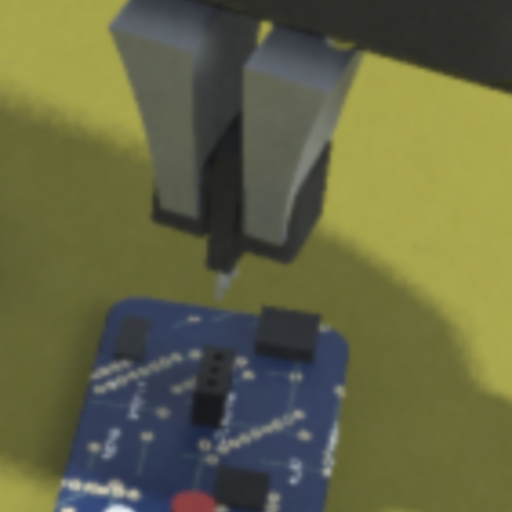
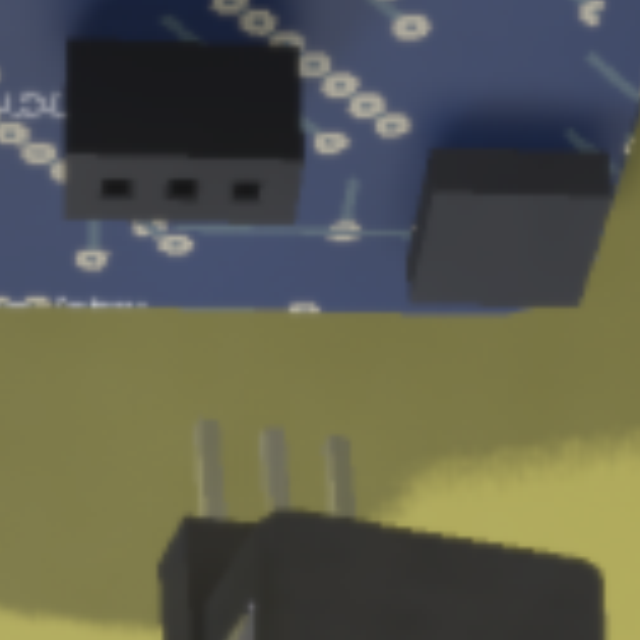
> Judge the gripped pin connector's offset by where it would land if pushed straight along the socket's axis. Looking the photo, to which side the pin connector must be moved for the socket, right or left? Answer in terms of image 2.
Left
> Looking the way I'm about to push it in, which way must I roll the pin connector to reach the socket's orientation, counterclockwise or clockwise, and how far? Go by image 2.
Counterclockwise, 13°.
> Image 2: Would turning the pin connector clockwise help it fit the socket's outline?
No.
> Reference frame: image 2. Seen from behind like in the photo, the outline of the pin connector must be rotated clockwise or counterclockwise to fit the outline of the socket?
counterclockwise
